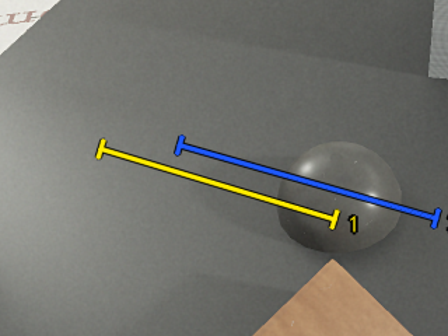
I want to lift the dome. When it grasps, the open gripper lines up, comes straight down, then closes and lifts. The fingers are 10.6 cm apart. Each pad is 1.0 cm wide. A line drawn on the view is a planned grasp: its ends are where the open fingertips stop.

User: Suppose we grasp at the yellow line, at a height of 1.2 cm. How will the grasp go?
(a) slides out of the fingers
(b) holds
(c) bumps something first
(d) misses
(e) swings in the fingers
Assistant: c
